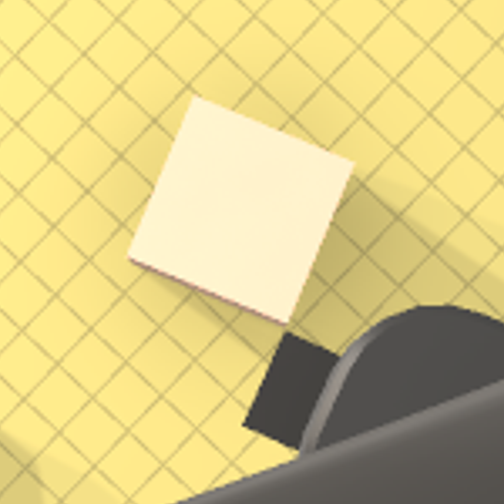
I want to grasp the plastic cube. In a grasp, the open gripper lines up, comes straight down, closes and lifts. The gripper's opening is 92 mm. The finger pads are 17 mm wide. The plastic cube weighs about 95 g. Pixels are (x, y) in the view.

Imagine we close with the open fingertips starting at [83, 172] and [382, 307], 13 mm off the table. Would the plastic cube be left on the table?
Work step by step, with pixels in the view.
Way in: clear.
The fingers overlap it by 34 mm from their tips.
Width at the pads: 46 mm
Once gripped, the pads press on it head-on.
Weight: about 95 g
Center of mass: [240, 214], 7 mm horizontally from the middle of where it's gripped
The pads can hold that.
Answer: No
